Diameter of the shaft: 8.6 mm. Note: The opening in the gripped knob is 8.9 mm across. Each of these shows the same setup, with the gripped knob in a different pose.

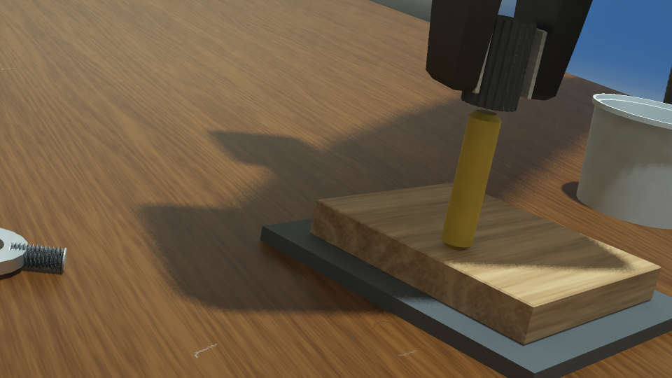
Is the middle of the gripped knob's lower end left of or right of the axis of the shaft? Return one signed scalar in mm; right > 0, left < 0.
0.0
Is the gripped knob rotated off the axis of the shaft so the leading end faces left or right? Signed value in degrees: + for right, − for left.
0
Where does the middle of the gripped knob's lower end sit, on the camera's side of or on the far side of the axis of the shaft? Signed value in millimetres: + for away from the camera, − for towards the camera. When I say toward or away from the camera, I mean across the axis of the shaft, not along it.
0.0
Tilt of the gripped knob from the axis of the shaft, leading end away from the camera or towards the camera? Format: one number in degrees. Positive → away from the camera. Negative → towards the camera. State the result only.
0
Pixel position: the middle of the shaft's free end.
(486, 112)
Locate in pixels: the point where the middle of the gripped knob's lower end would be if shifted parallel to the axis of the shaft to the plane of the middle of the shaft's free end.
(486, 112)
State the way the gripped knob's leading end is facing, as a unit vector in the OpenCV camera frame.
[-0.18, 0.94, 0.28]

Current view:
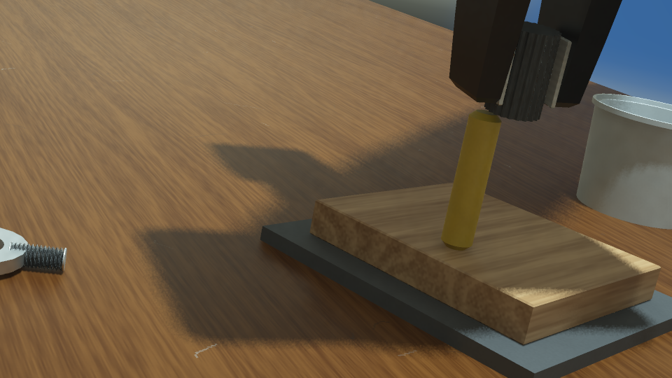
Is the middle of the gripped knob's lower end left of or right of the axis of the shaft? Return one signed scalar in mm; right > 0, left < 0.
6.3
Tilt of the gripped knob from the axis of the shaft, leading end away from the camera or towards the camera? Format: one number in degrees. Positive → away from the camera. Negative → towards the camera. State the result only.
6
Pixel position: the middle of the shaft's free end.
(486, 112)
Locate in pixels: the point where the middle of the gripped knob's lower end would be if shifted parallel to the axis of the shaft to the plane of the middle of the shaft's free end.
(510, 116)
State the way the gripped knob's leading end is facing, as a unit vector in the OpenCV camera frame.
[-0.16, 0.91, 0.37]

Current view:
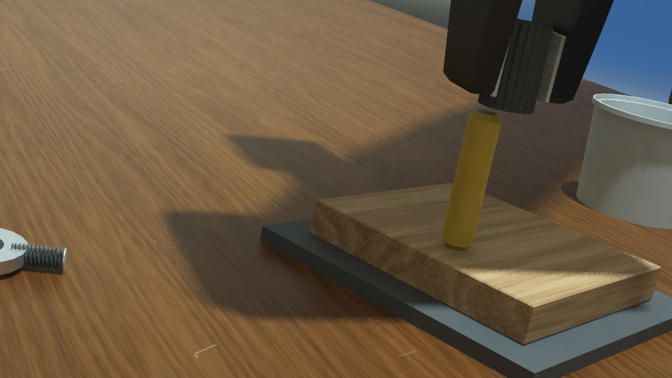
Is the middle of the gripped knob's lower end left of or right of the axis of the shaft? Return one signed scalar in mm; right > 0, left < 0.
4.4
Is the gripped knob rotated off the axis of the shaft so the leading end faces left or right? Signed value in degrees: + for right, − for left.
1
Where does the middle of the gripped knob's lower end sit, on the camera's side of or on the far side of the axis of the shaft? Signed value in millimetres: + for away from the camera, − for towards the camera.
2.2
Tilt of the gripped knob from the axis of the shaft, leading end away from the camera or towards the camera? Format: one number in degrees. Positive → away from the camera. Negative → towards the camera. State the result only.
-1
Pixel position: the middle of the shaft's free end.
(486, 112)
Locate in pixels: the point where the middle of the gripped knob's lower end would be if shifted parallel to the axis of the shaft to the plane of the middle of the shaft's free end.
(503, 114)
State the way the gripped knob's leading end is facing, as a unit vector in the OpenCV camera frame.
[-0.17, 0.95, 0.27]

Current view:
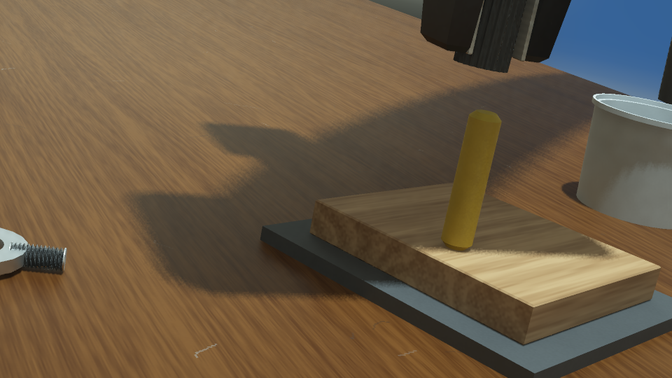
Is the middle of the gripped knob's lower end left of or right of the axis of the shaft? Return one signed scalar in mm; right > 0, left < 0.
-4.3
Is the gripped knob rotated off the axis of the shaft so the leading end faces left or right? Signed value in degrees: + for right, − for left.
-1
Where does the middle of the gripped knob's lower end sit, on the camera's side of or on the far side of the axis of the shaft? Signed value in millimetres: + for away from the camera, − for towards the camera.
6.3
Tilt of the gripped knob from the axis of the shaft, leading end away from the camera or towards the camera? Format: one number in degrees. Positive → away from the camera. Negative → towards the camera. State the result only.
-3
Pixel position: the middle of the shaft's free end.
(486, 112)
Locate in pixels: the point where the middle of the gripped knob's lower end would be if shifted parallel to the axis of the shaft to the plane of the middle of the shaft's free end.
(471, 104)
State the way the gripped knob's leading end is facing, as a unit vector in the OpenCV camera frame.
[-0.21, 0.95, 0.24]

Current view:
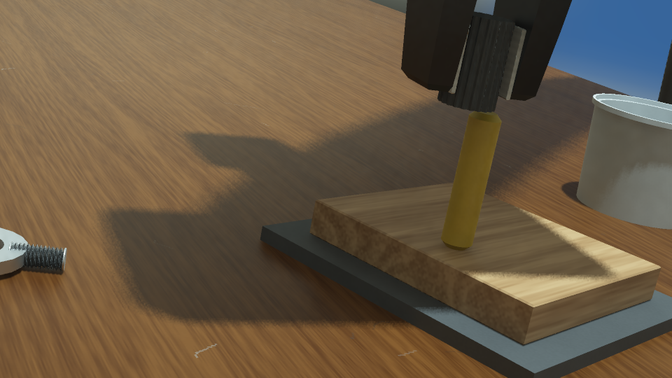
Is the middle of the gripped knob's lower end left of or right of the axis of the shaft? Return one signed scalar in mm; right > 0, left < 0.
-5.5
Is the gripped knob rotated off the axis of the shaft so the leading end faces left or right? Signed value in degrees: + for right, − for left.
0
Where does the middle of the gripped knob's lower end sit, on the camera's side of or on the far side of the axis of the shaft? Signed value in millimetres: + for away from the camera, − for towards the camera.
-9.0
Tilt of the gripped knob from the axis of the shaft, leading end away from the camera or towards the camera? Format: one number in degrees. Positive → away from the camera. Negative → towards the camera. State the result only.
0
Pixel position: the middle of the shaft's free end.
(486, 112)
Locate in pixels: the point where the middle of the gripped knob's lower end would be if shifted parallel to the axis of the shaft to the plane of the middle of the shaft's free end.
(463, 114)
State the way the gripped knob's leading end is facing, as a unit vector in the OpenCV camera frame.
[-0.18, 0.94, 0.28]

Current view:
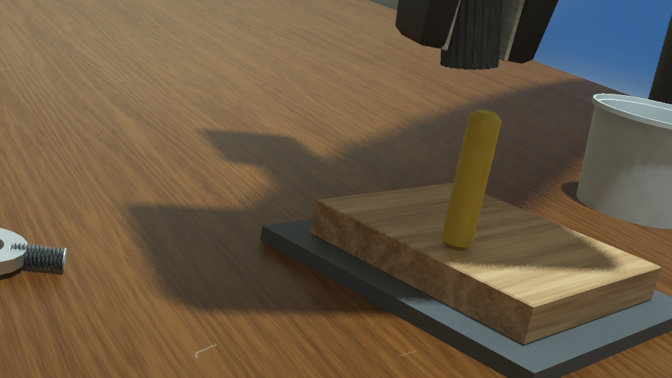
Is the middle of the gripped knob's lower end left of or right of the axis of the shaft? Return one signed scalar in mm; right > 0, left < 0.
-7.0
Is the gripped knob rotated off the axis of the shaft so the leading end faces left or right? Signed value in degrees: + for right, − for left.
10
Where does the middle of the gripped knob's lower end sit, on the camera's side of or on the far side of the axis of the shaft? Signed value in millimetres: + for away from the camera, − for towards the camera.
-3.0
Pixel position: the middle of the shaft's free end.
(486, 112)
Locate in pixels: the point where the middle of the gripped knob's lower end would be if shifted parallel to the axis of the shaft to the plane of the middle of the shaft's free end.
(459, 108)
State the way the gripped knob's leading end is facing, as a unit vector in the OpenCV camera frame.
[-0.01, 0.96, 0.28]

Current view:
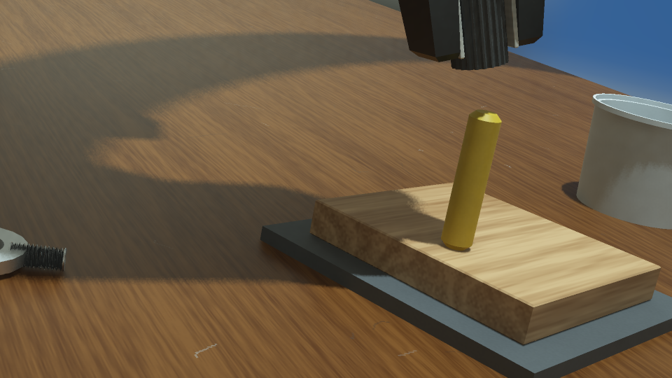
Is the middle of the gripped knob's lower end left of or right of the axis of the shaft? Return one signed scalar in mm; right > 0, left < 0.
-4.4
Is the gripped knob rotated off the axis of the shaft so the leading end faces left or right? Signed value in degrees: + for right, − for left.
17
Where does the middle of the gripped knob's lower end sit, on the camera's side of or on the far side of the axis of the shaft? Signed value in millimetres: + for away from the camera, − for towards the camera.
1.0
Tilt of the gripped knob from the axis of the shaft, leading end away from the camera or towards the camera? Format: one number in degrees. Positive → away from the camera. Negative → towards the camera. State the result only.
4
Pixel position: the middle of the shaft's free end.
(486, 112)
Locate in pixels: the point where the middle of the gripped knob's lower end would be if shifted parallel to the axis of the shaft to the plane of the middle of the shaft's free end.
(469, 108)
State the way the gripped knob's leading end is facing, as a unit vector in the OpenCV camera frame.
[0.13, 0.95, 0.30]

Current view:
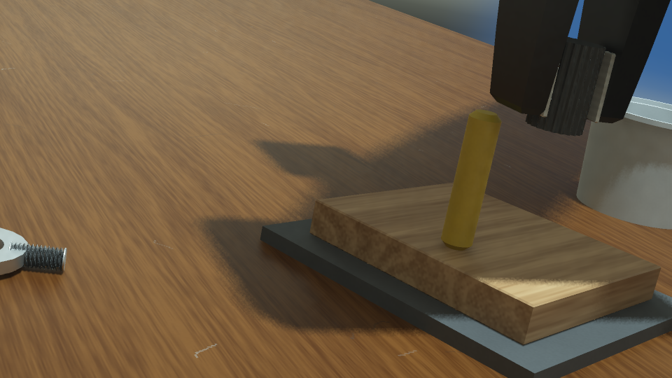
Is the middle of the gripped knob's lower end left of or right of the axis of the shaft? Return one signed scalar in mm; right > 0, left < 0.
17.4
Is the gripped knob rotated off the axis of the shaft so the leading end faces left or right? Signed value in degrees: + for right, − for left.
-1
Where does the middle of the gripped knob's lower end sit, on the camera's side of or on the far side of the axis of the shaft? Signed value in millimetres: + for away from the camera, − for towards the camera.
-1.5
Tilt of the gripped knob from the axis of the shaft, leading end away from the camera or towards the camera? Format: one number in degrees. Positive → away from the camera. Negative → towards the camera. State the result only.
0
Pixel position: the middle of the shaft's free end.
(486, 112)
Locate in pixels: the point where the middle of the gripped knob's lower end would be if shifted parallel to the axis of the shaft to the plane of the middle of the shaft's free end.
(553, 128)
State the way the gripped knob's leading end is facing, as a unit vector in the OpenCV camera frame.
[-0.19, 0.94, 0.28]
